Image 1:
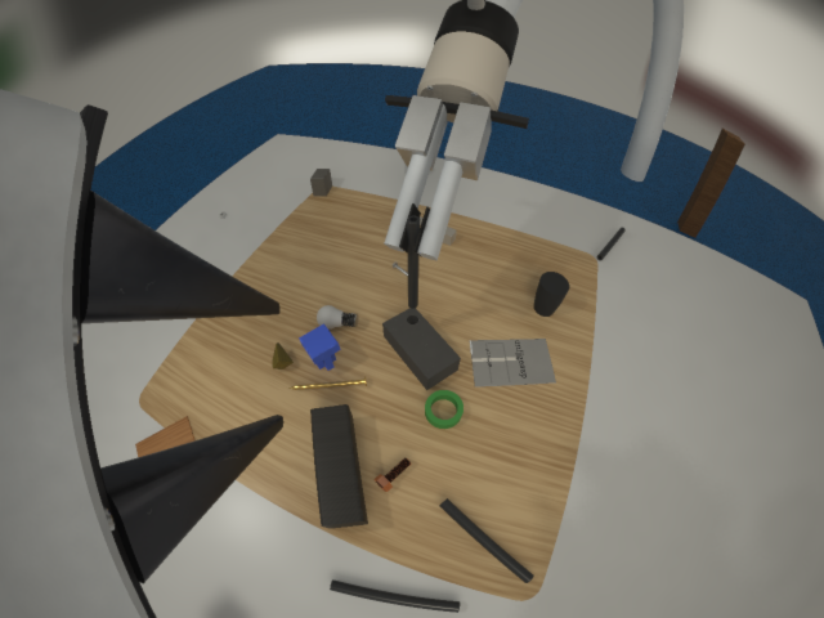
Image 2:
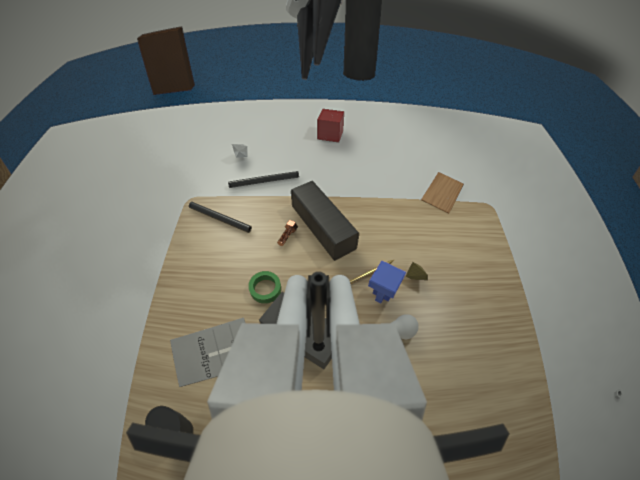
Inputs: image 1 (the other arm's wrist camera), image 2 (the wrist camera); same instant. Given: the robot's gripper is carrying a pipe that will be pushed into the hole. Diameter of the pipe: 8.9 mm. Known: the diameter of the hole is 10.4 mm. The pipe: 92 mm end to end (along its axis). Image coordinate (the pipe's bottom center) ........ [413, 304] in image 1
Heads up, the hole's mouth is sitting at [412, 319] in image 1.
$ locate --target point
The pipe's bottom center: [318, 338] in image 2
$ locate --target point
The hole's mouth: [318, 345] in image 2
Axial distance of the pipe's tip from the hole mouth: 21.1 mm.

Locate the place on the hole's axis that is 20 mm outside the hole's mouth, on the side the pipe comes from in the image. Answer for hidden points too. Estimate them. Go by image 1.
[412, 306]
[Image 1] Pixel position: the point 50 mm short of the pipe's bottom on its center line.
[413, 263]
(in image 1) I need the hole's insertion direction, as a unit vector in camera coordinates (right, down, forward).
[-0.01, 0.62, 0.78]
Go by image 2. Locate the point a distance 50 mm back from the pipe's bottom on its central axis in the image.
[318, 311]
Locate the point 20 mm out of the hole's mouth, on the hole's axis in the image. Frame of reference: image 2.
[318, 337]
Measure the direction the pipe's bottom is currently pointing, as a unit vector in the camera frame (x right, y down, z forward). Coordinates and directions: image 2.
[0.00, 0.61, 0.79]
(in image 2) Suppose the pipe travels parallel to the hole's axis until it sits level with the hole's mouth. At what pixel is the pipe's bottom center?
[318, 346]
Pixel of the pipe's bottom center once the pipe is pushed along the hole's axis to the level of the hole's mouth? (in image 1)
[412, 319]
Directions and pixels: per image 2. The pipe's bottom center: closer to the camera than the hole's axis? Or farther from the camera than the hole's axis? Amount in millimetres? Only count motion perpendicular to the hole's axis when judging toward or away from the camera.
Closer, 1 mm
